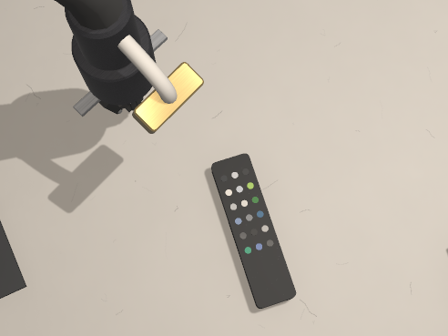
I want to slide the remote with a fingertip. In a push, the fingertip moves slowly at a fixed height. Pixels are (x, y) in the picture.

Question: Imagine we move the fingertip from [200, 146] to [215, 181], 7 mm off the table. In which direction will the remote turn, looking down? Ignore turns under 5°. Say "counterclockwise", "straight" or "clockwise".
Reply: straight
